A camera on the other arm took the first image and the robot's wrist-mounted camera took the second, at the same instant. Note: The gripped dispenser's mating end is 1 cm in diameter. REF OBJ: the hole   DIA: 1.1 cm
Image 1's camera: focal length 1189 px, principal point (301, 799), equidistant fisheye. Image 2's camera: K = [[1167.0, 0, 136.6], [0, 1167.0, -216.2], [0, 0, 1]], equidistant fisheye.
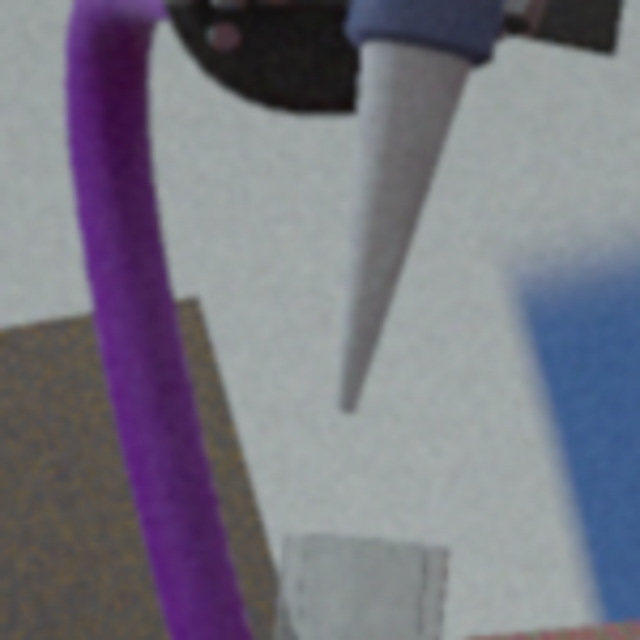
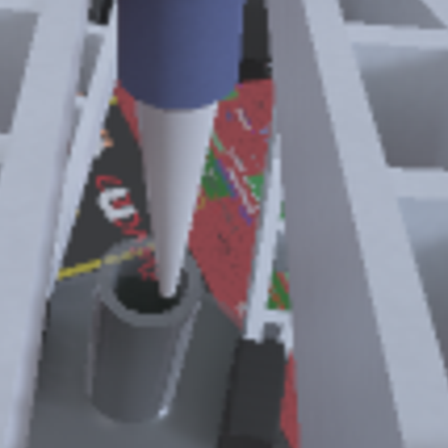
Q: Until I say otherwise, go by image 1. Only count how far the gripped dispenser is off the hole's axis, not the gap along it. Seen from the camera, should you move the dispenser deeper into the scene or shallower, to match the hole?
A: Shallower
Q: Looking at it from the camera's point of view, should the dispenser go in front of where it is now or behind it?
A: front
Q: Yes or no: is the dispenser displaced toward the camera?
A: No
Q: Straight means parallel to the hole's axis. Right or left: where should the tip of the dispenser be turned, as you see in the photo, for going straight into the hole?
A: right
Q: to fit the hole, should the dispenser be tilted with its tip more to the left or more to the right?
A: right
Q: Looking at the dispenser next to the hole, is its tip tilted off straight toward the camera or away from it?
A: Its tip is tilted off away from the camera.
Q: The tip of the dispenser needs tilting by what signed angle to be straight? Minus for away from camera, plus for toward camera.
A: +13°
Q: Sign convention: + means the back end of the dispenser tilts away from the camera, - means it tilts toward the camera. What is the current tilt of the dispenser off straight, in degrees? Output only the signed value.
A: -13
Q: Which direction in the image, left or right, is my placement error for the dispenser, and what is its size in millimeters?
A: Left, 3.0 mm
